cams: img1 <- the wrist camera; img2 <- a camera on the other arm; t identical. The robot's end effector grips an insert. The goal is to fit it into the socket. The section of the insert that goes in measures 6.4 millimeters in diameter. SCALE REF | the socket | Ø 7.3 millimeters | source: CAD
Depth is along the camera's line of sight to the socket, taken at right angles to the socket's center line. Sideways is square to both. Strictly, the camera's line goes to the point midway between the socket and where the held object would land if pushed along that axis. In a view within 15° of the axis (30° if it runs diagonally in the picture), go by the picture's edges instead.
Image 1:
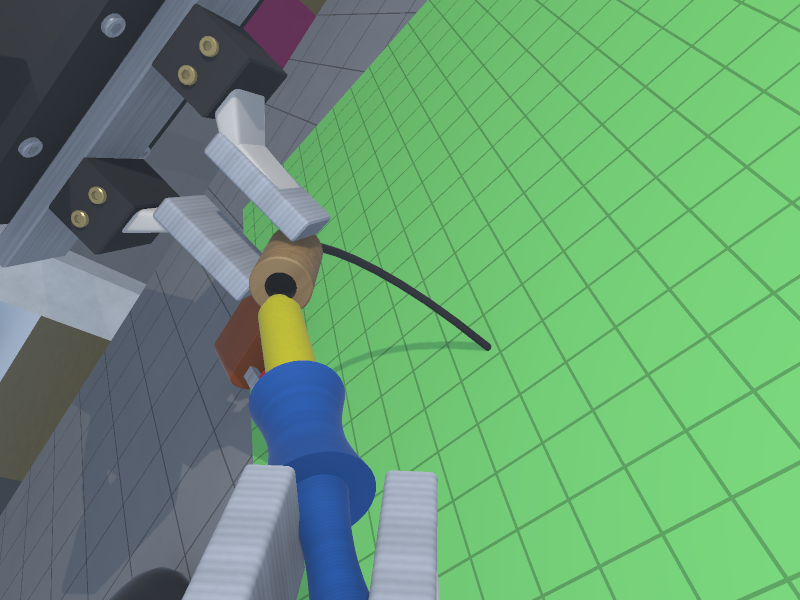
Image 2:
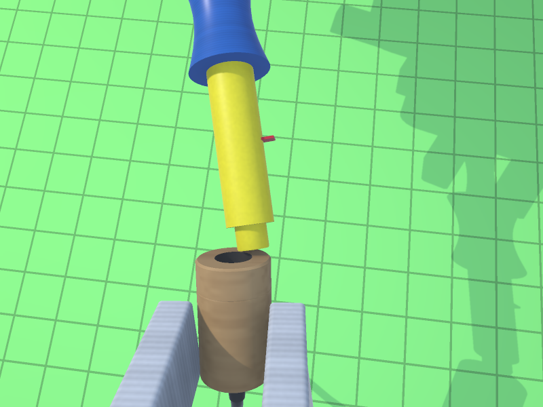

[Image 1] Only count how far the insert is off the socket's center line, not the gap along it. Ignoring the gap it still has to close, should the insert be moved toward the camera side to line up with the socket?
Yes
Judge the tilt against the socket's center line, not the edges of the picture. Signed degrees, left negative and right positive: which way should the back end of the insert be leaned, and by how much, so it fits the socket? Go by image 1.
-14.5°
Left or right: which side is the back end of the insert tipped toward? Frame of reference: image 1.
Right
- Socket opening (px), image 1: (280, 287)
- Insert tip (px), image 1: (278, 306)
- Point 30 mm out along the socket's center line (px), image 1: (253, 353)
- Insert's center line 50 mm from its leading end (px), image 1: (309, 453)
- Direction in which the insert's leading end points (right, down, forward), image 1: [-0.28, -0.45, 0.85]
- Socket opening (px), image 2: (233, 257)
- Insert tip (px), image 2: (253, 249)
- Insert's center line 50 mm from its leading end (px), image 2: (221, 8)
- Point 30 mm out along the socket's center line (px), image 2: (229, 97)
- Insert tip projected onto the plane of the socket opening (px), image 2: (253, 253)
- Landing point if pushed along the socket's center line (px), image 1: (278, 304)
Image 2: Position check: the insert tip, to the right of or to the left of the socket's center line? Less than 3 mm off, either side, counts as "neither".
Right
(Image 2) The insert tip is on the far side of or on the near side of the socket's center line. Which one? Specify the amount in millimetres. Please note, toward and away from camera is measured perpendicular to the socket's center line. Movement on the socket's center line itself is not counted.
Far side, 1.9 mm
